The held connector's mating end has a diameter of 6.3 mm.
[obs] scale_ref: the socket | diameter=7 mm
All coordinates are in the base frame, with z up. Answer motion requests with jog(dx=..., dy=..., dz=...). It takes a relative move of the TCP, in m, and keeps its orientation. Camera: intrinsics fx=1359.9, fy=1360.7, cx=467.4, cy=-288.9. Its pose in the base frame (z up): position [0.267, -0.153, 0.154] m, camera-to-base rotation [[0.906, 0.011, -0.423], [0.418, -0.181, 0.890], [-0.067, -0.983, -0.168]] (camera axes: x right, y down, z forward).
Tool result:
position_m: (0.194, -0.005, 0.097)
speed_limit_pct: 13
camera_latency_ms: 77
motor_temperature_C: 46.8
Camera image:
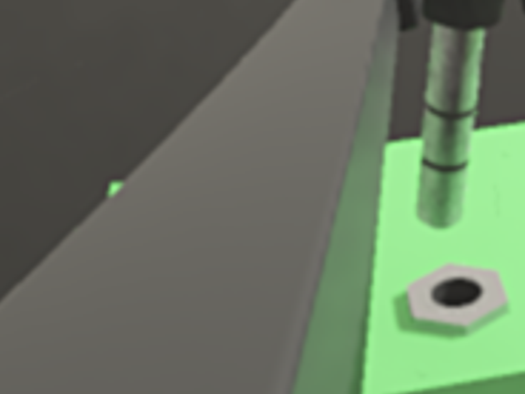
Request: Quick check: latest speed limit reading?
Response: 13%
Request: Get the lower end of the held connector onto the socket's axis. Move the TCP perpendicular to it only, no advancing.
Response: jog(dx=0.002, dy=-0.001, dz=0.000)
